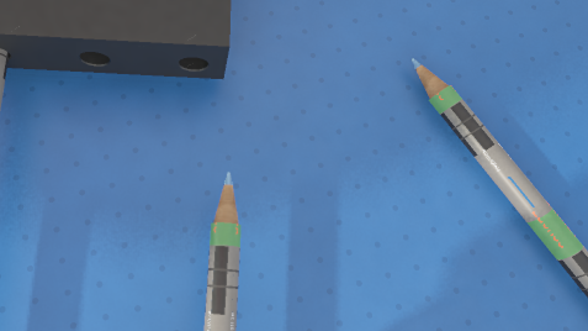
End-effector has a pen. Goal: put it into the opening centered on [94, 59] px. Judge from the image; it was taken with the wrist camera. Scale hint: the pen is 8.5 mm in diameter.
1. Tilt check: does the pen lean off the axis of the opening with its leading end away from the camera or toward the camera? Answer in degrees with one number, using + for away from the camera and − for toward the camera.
-1

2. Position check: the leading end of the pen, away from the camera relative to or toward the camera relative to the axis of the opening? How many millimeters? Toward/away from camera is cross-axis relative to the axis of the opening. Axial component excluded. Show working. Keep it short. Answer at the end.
Leading end at (229, 172), opening at (94, 59)
Gap along the axis ≈ 35.1 mm
Pushed straight in, it lands at (231, 61)
Its miss has a component of 8.7 px toward the camera
Scale that way ≈ 1.43 px/mm
Offset = 8.7 / 1.43 = 6.1 mm
Answer: toward, 6.1 mm

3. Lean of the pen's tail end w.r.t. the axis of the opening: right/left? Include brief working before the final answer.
Leading end at (229, 172)
30 mm back along its center line: (222, 280)
If it were straight, that would be at (226, 280)
The difference has a component of 3.3 px left
At about 3.64 px/mm, that's 3.3 / 3.64 = 0.9 mm
Its tail end leans asin(0.9 / 30) = 2° that way, so its leading end points right
Answer: left
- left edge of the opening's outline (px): (79, 57)
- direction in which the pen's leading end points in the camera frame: [0.07, -0.96, 0.27]
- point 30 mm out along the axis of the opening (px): (84, 151)
